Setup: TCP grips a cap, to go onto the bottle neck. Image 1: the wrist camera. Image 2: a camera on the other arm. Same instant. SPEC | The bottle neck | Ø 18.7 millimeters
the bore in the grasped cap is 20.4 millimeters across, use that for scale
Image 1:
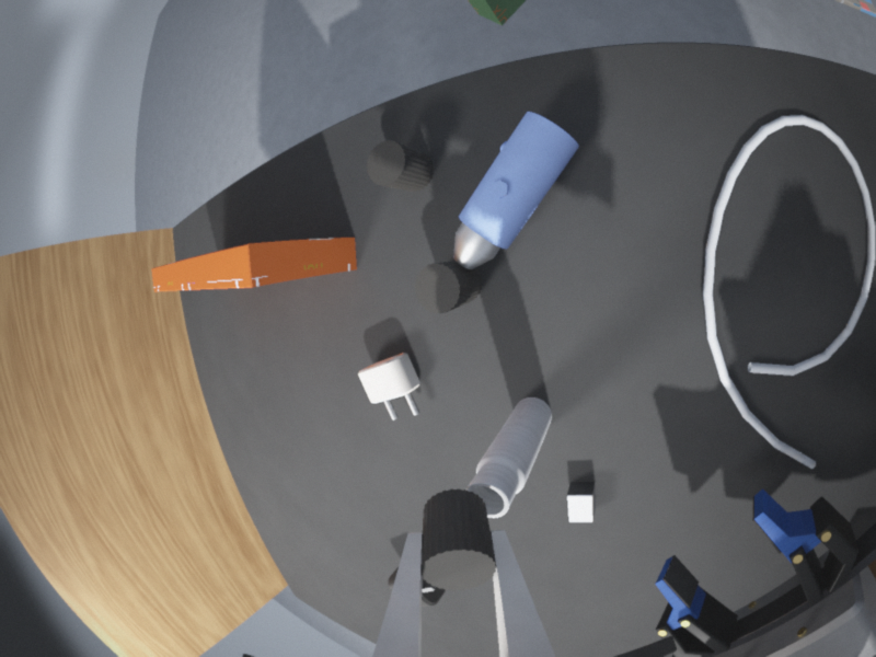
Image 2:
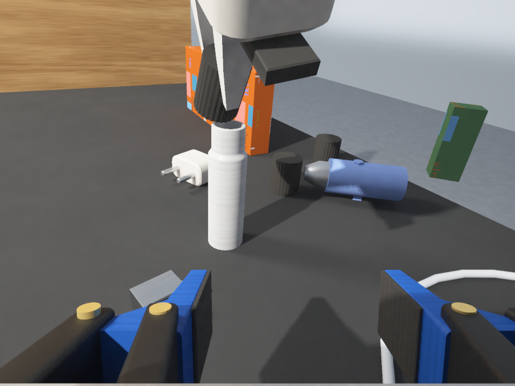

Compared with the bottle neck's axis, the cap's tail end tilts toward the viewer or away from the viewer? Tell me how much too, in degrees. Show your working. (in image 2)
If it were straight, the cap would be seen about 75° from end-on
It's seen about 50° from end-on
Its tail end leans 75 - 50 = 25° toward the viewer, so its leading end points away from the viewer
Answer: 25° toward

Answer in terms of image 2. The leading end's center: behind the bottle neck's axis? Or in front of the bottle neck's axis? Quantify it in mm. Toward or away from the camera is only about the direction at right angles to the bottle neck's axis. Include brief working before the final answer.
Image 2: leading end at (216, 106), bottle neck at (228, 124)
Image 1: leading end at (454, 511), bottle neck at (486, 501)
Let g be the gap along the axis, d the offset away from image 2's camera, and s the offset to the right in image 2
s ≈ -7.1 mm
In image 2 it looks 9.2 mm out along the axis: 0.95 g + 0.3 d + 0.01 s = 9.2
In image 1 it looks -8.5 mm across the axis (right is positive): -1.0 d + 0.08 s = -8.5
Solving: g = 7.3 mm, d = 7.9 mm
Answer: 7.9 mm behind

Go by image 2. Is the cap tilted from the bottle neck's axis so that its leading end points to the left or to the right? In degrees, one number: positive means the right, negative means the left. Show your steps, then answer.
Leading end at (216, 106)
10 mm back along its center line: (219, 92)
If it were straight, that would be at (216, 88)
The difference has a component of 3.6 px to the right
At about 1.9 px/mm, that's 3.6 / 1.9 = 1.9 mm
Its tail end leans asin(1.9 / 10) = 11° that way, so its leading end points to the left
Answer: -11

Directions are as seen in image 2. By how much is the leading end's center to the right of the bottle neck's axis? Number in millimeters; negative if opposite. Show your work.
Leading end at (216, 106), bottle neck at (228, 124)
Gap along the axis ≈ 7.2 mm
Pushed straight on, it lands at (215, 119)
Its miss has a component of 12.9 px to the left
Scale that way ≈ 1.83 px/mm
Offset = 12.9 / 1.83 = 7.0 mm
Answer: -7.0
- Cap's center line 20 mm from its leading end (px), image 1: (457, 549)
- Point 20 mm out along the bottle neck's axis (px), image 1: (465, 535)
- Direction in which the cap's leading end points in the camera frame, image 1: [0.00, -0.24, 0.97]
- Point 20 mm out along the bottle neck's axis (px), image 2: (229, 86)
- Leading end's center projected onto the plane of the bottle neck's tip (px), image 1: (462, 500)
